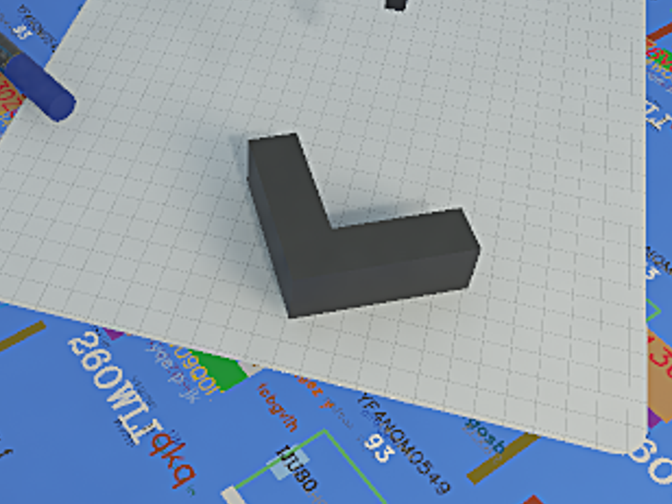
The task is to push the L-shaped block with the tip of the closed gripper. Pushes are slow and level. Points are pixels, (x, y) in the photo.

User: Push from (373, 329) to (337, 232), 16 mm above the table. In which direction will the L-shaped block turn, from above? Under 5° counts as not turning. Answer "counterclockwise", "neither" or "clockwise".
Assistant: neither
